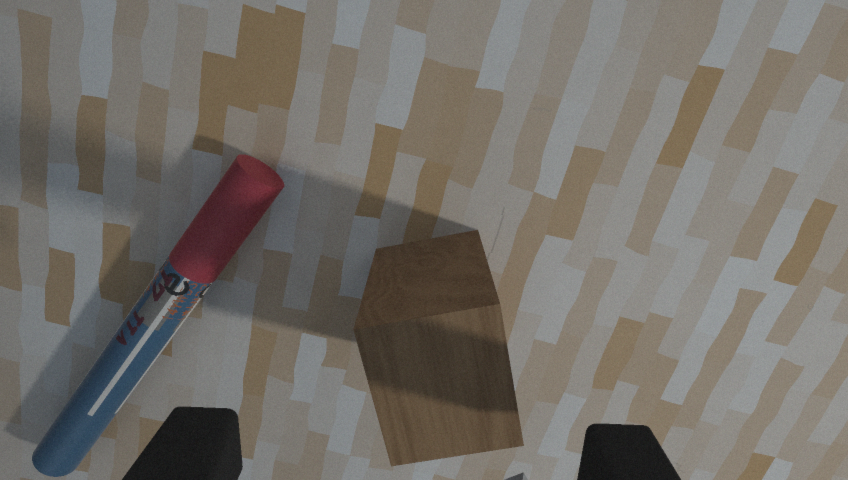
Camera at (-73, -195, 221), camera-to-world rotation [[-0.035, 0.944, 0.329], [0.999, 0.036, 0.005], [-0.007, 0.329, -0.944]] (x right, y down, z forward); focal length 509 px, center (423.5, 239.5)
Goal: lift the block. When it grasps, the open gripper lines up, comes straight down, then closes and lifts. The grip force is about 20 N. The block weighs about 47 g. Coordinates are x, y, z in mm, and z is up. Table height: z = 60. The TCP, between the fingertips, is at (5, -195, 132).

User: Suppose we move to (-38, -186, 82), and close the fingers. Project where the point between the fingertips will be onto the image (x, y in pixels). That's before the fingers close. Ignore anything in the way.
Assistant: (454, 195)

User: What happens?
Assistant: The fingers miss it, and close on air.
